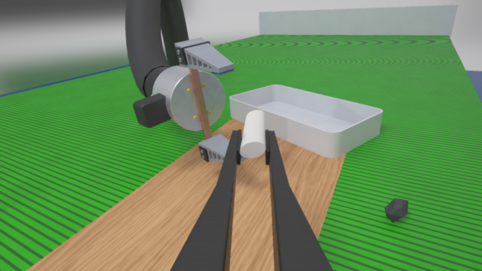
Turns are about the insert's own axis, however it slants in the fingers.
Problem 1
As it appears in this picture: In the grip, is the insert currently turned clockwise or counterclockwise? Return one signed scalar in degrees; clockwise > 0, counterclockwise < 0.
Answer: -16
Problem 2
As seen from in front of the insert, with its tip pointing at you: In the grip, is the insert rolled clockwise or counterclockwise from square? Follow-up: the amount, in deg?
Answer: Clockwise, 16 degrees
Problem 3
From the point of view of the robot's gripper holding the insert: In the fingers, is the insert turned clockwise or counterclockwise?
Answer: Counterclockwise
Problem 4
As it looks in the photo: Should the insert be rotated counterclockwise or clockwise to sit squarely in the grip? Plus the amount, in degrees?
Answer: Clockwise, 16 degrees
